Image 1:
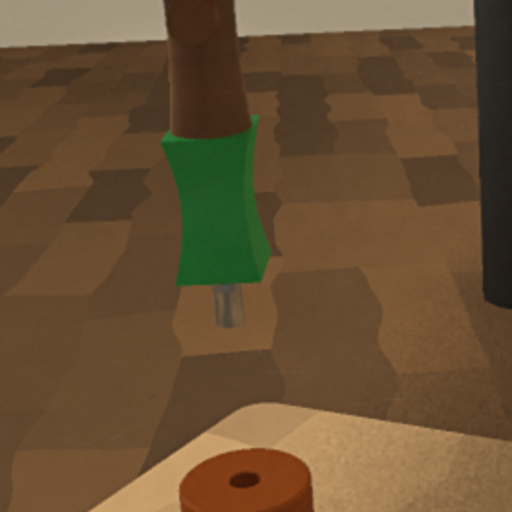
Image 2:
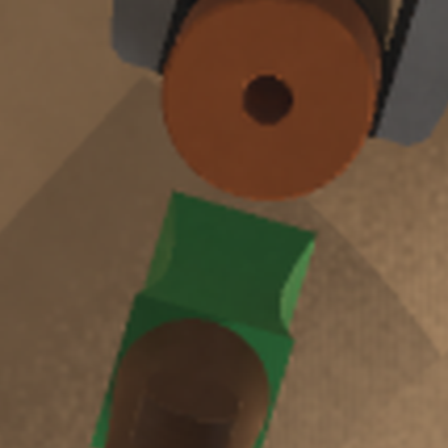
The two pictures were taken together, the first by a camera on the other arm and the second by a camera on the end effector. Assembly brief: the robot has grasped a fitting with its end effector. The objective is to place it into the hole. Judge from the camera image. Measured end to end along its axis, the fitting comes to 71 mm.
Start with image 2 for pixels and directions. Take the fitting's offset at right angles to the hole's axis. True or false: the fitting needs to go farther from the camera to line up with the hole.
False
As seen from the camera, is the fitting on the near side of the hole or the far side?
far
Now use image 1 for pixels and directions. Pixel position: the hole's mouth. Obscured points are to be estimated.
x=245, y=479
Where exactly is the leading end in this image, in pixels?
x=230, y=322
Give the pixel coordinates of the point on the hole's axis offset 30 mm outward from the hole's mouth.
x=225, y=269
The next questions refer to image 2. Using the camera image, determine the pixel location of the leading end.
x=234, y=243
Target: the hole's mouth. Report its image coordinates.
x=267, y=99
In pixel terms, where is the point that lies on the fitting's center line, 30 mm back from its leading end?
x=186, y=414
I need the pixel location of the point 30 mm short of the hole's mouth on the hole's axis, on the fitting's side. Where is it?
x=226, y=235
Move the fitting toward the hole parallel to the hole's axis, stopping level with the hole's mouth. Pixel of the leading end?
x=262, y=148
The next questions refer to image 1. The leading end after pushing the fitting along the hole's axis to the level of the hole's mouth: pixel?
x=243, y=464
